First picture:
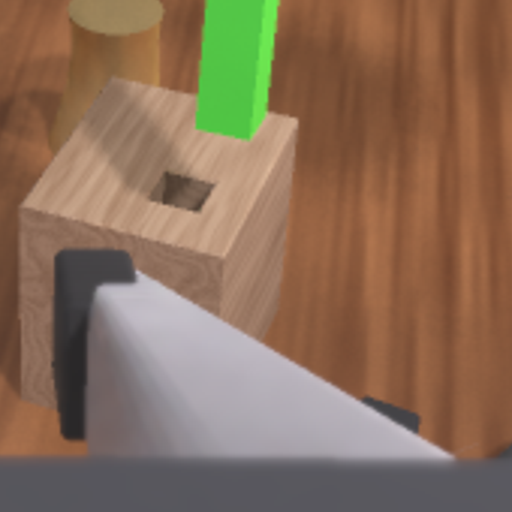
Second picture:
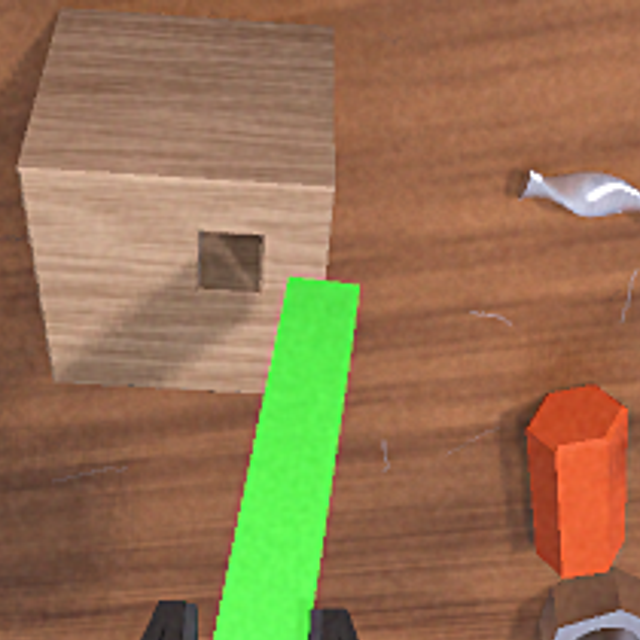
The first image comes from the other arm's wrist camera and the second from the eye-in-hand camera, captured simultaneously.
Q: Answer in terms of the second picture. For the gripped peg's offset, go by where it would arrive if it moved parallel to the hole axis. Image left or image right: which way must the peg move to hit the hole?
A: Image left

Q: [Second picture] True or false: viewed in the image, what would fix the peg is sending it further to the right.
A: False

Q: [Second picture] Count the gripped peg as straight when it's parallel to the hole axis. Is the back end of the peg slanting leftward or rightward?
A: It slants leftward.

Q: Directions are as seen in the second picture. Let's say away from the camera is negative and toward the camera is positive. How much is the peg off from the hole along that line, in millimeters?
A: +12.2 mm

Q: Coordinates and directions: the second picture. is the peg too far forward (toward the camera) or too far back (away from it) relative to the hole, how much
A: too far forward, 12.2 mm
